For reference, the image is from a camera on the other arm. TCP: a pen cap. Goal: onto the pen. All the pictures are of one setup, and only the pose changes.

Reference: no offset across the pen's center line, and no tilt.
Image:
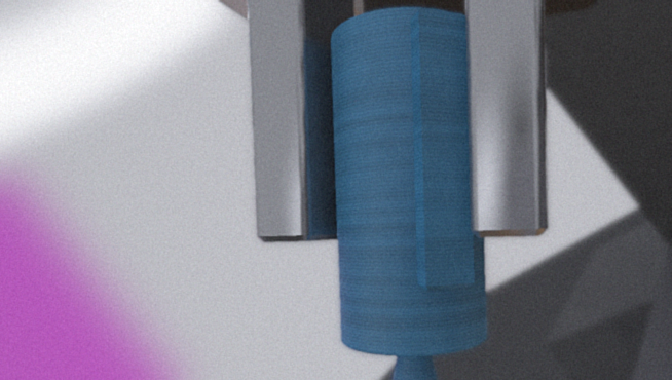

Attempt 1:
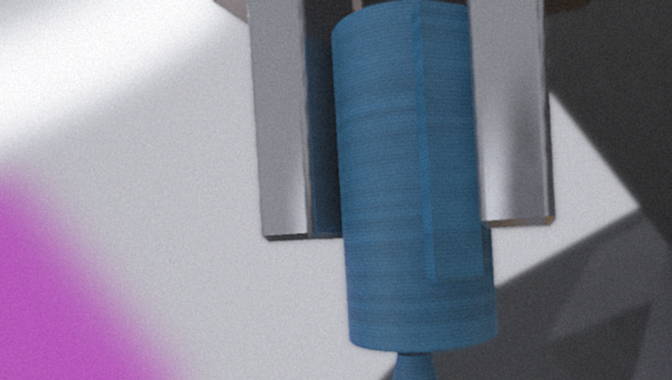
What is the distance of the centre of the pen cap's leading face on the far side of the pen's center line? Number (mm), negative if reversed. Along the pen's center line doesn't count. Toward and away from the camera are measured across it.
-1
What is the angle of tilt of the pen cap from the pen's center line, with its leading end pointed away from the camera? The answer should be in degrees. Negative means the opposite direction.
-1
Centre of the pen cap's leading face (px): (422, 335)

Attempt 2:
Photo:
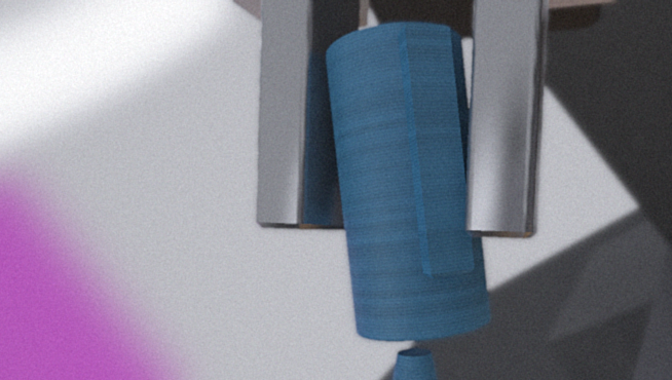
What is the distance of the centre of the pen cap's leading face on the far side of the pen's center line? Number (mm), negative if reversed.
5
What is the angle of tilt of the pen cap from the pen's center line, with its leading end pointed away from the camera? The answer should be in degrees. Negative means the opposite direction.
0
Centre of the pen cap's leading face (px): (423, 325)
